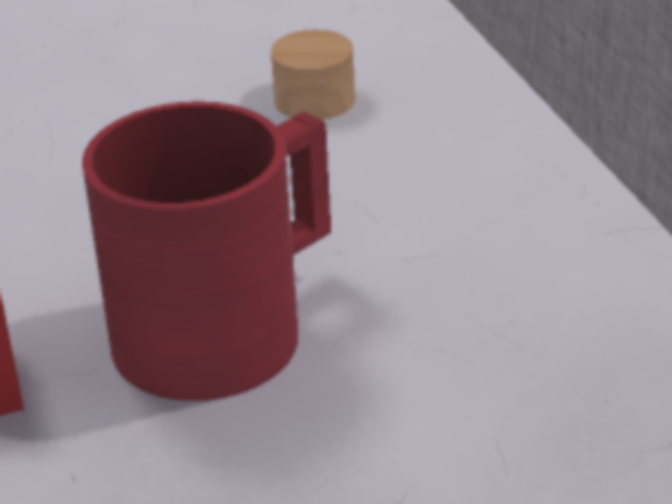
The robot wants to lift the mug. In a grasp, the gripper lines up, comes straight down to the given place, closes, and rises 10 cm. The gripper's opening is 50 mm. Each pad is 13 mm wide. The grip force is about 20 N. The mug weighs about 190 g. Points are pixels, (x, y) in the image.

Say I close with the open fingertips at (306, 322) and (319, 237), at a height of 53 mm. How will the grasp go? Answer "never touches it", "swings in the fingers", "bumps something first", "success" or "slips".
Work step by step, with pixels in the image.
Way in: clear.
Between the pads: nothing. They close 5 mm to the side of it.
Answer: never touches it
